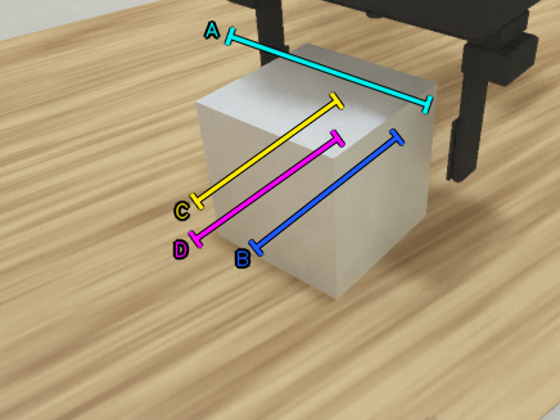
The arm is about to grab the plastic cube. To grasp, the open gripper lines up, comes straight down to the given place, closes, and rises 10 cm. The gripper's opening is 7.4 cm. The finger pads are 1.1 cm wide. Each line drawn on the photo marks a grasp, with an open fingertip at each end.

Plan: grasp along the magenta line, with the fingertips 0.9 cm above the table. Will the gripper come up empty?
No
